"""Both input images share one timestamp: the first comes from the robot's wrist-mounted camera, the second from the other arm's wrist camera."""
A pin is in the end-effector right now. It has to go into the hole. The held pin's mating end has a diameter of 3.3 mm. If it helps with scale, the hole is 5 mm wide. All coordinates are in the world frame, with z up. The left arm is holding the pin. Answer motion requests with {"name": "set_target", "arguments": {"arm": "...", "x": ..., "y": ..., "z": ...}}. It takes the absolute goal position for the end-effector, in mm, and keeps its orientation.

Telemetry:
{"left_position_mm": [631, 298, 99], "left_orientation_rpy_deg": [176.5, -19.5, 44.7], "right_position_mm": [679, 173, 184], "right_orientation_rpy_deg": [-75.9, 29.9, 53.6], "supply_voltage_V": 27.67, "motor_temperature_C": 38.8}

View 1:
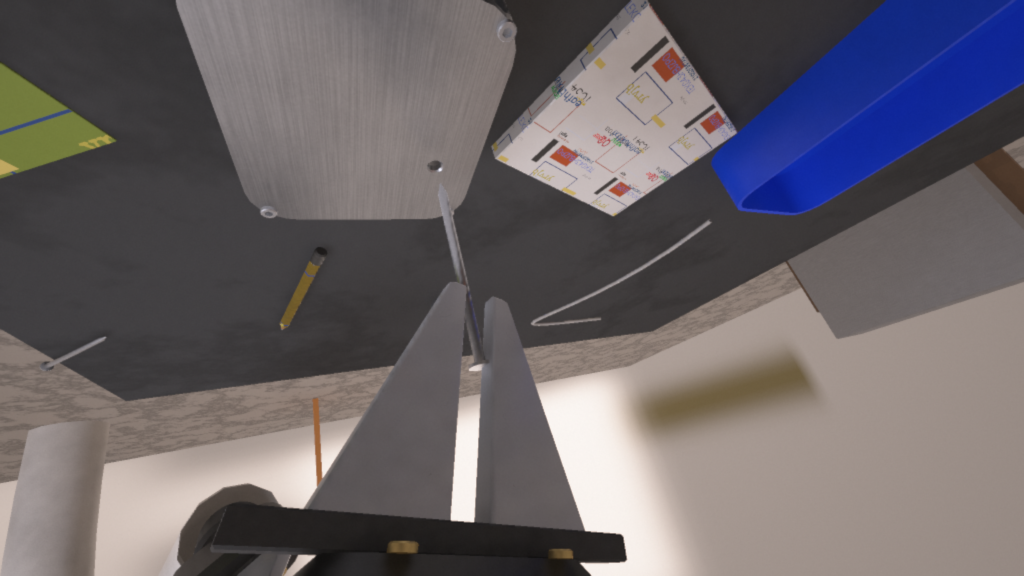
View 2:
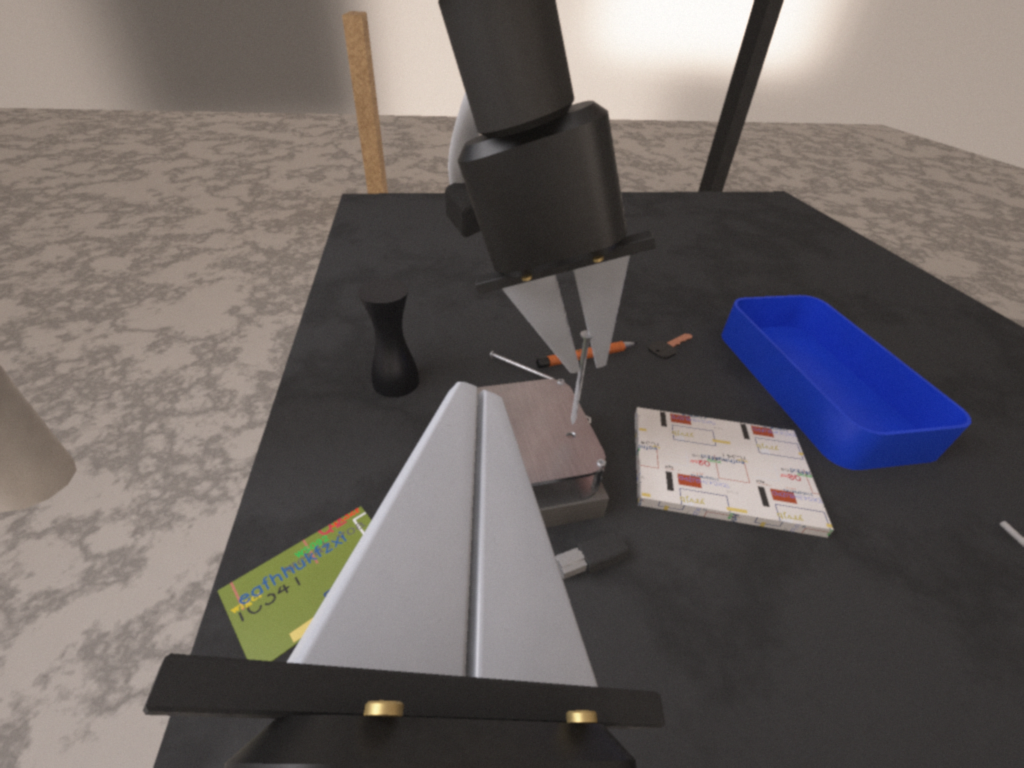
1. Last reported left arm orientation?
[176.5, -19.5, 44.7]

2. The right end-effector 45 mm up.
{"name": "set_target", "arguments": {"arm": "right", "x": 679, "y": 173, "z": 229}}
